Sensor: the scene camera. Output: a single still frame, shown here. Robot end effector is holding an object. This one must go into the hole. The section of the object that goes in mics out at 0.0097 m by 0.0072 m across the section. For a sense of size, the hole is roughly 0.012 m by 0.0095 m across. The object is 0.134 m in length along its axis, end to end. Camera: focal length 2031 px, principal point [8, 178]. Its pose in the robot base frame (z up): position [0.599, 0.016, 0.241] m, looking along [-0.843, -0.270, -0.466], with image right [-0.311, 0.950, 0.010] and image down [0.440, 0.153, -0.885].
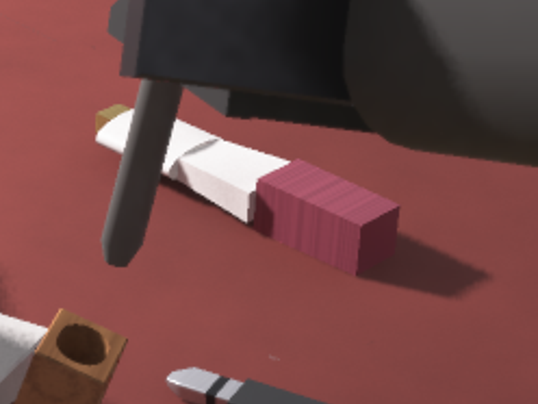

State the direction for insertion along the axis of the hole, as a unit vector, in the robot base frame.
[0.00, -0.30, -0.95]

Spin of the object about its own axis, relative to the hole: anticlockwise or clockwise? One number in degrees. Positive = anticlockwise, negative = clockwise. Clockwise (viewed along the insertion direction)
-1.4

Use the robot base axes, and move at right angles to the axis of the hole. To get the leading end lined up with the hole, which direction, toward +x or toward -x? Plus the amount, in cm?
0.60 cm +x

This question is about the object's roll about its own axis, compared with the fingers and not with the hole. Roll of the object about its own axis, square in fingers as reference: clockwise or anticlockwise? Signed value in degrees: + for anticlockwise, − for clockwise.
-30.8

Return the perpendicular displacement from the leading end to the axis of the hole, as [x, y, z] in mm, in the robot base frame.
[6.0, 0.5, -0.1]

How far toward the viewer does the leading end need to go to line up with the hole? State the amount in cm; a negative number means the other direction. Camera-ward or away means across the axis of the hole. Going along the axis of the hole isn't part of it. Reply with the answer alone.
0.60

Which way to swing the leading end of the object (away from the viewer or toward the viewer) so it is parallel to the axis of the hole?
Away

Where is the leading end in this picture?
[117, 260]

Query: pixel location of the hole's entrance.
[82, 344]

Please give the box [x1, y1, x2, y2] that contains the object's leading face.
[104, 254, 129, 267]

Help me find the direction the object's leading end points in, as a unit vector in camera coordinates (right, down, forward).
[-0.21, 0.91, 0.36]

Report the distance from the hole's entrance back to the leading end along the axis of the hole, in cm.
1.57

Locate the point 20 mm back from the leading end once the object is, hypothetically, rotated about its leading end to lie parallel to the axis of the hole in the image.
[153, 172]

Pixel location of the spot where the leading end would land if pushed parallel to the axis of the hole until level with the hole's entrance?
[89, 326]
